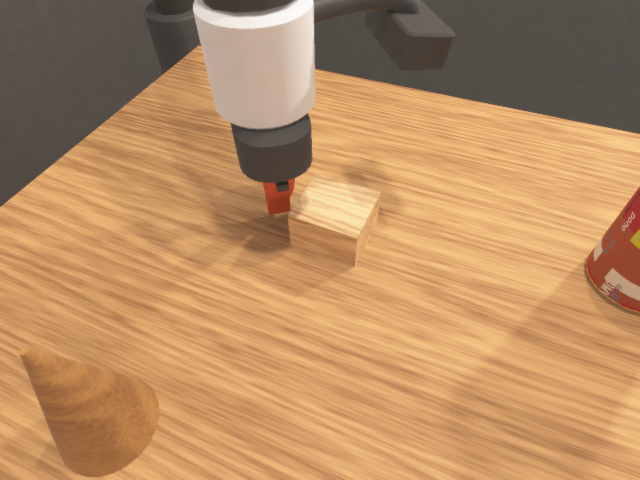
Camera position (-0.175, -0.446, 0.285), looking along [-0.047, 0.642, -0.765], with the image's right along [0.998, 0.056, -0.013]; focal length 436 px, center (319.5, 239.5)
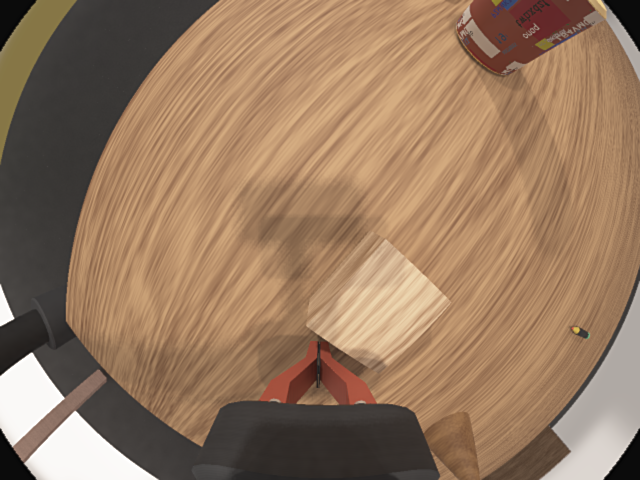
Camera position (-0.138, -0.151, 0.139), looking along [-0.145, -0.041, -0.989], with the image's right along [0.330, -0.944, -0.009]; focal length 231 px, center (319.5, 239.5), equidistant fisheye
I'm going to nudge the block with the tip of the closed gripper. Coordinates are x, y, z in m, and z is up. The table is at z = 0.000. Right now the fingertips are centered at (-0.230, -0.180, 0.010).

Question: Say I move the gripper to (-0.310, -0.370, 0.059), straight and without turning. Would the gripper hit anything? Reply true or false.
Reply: true
